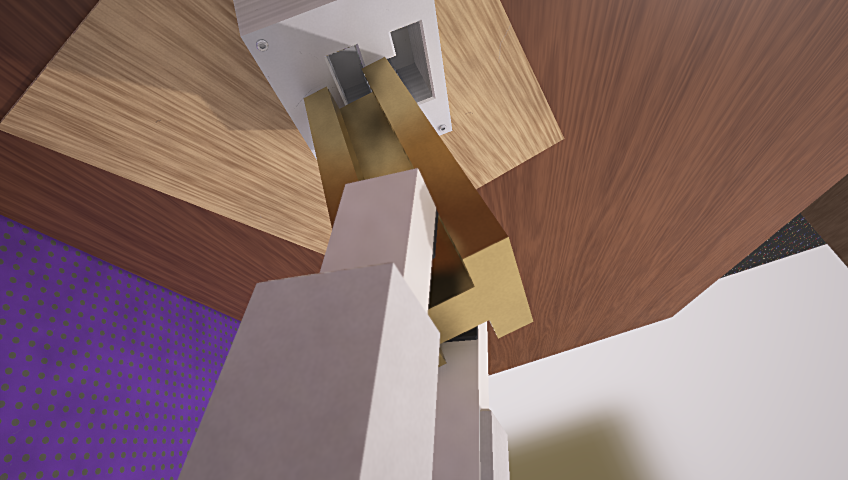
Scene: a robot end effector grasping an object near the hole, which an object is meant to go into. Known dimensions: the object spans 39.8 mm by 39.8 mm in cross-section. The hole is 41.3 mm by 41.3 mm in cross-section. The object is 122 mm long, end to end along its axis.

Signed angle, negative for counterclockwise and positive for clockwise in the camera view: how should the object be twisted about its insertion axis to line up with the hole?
5°
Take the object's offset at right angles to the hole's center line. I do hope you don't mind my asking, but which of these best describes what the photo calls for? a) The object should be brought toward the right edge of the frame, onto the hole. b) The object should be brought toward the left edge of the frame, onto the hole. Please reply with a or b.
a
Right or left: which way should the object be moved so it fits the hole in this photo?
right
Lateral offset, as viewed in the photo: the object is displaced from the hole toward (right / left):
Left
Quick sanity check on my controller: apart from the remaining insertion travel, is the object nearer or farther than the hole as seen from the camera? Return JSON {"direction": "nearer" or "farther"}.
{"direction": "farther"}
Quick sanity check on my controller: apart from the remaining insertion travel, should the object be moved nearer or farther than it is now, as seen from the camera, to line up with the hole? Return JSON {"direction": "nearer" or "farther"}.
{"direction": "nearer"}
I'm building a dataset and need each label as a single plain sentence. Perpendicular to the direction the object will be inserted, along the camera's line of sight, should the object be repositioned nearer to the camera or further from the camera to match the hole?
It should be repositioned nearer to the camera.
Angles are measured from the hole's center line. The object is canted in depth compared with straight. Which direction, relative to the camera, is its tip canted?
Away from the camera
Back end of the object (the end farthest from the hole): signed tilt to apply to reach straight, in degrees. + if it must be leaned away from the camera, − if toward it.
16°
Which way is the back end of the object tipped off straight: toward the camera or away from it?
The back end is tipped toward the camera.
